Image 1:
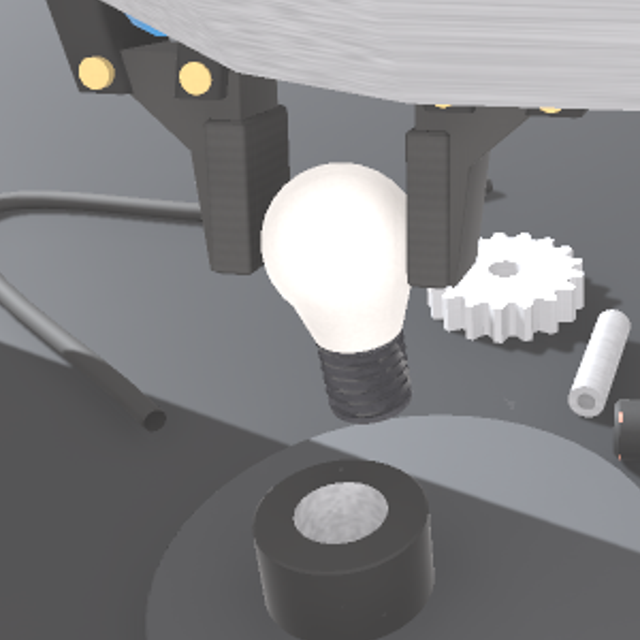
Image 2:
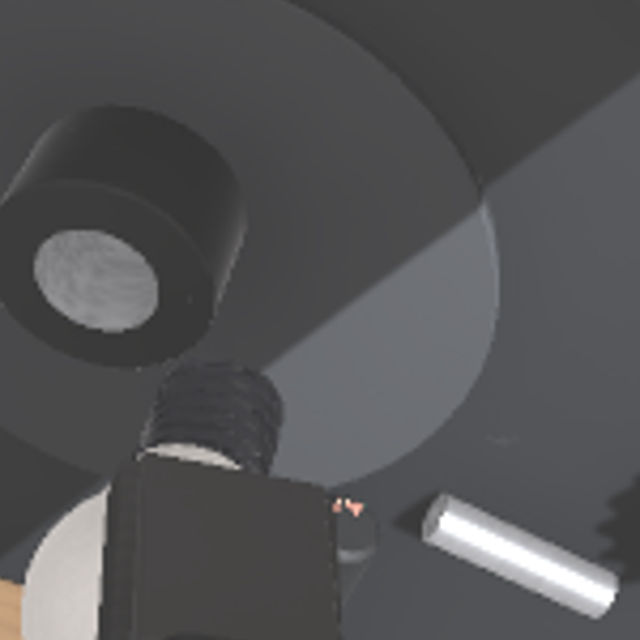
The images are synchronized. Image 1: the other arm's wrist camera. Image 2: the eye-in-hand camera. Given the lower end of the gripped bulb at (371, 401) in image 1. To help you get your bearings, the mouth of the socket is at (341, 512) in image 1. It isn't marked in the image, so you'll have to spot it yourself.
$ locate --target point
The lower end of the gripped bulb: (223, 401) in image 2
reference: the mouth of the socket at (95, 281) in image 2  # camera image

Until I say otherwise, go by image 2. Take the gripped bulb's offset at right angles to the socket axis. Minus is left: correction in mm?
-18 mm

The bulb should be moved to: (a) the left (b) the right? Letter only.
a

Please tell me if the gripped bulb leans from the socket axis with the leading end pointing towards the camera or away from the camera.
Away

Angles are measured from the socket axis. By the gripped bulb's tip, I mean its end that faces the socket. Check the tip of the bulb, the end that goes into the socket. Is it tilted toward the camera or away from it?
Away from it

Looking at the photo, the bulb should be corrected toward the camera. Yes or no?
Yes
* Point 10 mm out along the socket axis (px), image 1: (334, 461)
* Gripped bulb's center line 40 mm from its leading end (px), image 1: (331, 178)
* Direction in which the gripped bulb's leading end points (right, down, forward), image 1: [0.07, 0.85, 0.52]
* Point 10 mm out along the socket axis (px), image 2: (66, 342)
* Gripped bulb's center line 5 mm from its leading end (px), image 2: (212, 433)
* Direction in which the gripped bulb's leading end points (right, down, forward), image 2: [0.21, -0.66, 0.73]
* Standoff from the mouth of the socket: 9 mm
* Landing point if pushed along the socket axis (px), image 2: (241, 346)
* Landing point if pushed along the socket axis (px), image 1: (376, 443)

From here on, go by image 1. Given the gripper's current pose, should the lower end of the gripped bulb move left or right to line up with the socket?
Left
